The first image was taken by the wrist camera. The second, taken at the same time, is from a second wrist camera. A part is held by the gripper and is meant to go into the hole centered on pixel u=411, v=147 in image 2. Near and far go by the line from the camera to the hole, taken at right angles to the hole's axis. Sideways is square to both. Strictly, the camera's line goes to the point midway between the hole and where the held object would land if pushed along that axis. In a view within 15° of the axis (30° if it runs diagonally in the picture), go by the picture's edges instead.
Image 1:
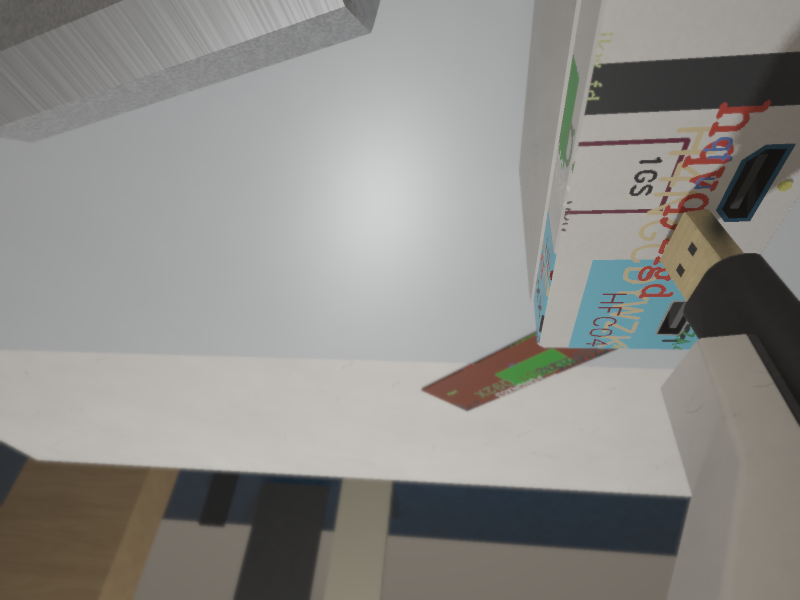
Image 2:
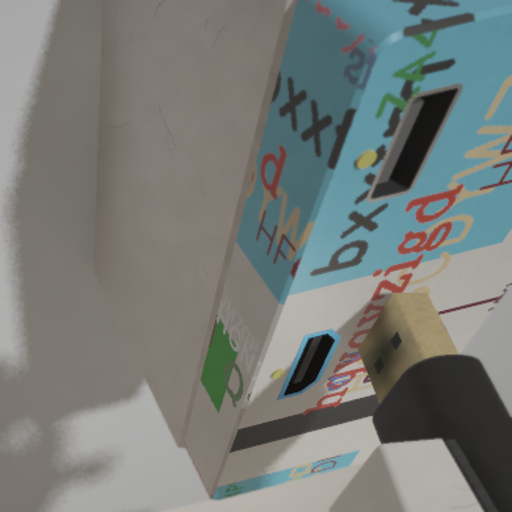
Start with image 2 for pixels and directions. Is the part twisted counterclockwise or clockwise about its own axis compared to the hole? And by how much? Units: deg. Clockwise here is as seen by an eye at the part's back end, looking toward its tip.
Clockwise, 3 deg
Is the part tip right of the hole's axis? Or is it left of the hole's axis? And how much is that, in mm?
Left, 13.8 mm
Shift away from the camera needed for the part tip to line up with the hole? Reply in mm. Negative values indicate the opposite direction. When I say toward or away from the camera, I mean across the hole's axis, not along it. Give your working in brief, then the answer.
Image 2: tip at [390, 321], hole at [411, 147]
Image 1: tip at [682, 235], hole at [676, 318]
Let g be the gap along the axis, d the offset away from image 2's camera, and s the offset to the right in image 2
s ≈ -13.8 mm
In image 2 it looks 16.2 mm out along the axis: 0.81 g + 0.59 d + 0.06 s = 16.2
In image 1 it looks -14.2 mm out along the axis: 0.84 g - 0.52 d + 0.17 s = -14.2
Solving: g = 2.0 mm, d = 26.1 mm
Final answer: -26.1
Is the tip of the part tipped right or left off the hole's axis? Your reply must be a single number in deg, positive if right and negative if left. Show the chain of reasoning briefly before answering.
Tip at [390, 321]
10 mm back along its center line: [416, 378]
If it were straight, that would be at [434, 375]
The difference has a component of 15.1 px left
At about 8.71 px/mm, that's 15.1 / 8.71 = 1.7 mm
Its back end leans asin(1.7 / 10) = 10° that way, so its tip points right
Final answer: 10
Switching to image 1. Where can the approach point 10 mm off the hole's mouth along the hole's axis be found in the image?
[687, 357]
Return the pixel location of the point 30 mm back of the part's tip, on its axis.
[788, 381]
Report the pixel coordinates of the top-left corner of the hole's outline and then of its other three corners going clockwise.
[673, 301], [697, 301], [678, 334], [656, 333]
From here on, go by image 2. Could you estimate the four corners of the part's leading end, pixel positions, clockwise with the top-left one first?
[392, 291], [427, 290], [387, 348], [356, 349]
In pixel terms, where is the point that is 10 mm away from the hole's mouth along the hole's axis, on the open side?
[473, 204]
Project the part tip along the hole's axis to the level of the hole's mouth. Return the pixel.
[381, 311]
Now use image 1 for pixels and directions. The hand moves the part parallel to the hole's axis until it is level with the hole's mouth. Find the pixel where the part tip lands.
[679, 227]
